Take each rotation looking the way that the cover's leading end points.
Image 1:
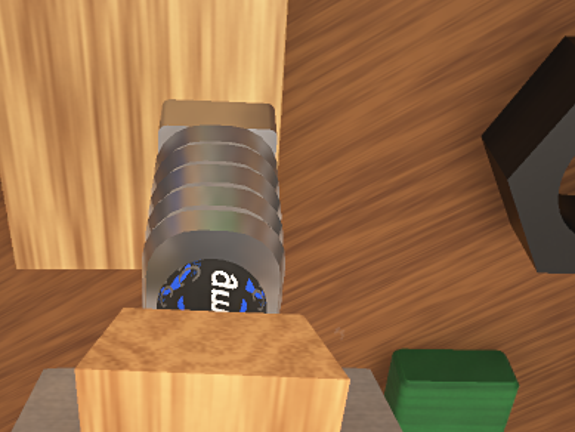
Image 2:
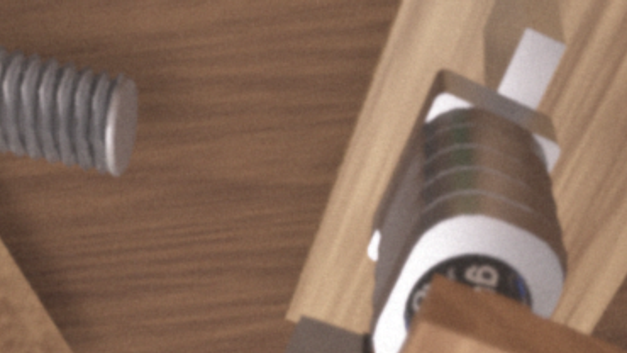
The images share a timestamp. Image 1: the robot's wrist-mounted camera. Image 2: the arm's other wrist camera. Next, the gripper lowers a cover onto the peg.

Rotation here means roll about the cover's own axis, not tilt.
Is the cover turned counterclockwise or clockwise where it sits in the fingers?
clockwise
